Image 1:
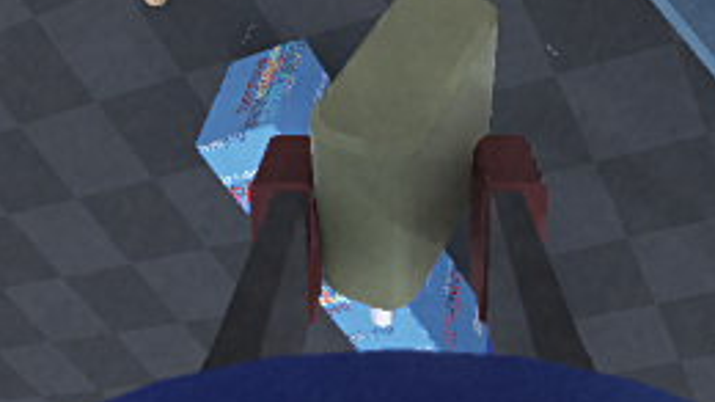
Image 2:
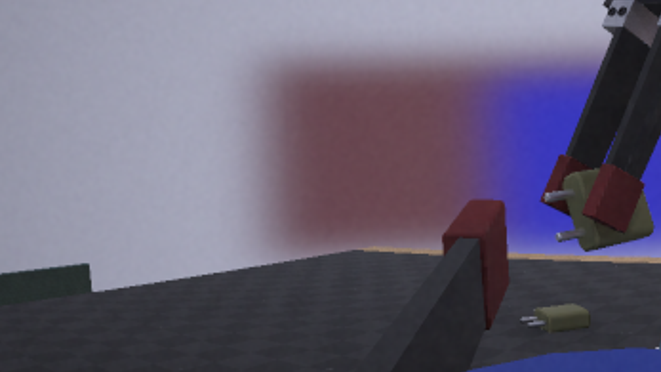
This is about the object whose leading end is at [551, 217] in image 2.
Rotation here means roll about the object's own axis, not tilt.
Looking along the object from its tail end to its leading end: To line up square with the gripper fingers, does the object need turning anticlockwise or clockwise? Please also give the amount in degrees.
25.4° anticlockwise

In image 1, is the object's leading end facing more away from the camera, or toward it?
away

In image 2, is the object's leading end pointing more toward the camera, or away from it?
toward
